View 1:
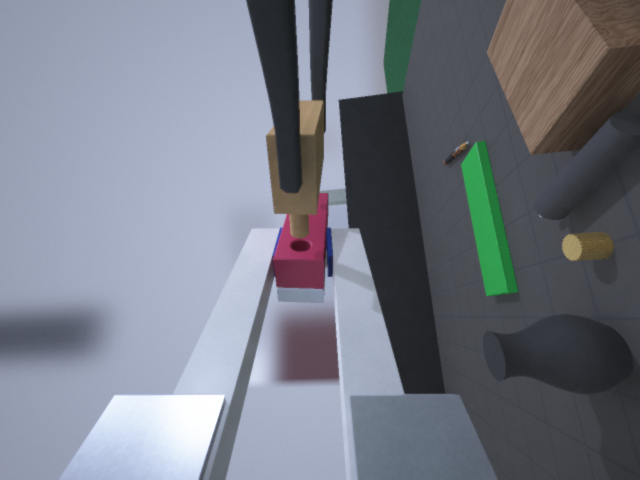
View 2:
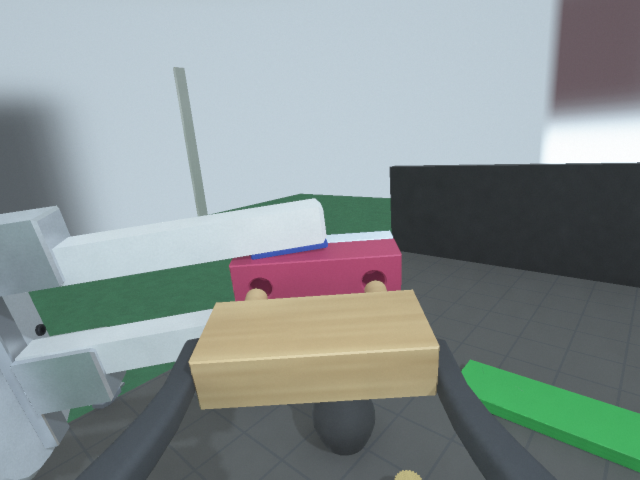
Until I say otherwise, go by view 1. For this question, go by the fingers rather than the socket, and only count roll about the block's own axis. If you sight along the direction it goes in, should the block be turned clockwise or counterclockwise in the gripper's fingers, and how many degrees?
Clockwise, 4 degrees
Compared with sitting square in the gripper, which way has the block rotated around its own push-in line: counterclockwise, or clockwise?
It has rotated counterclockwise, by 4 degrees.
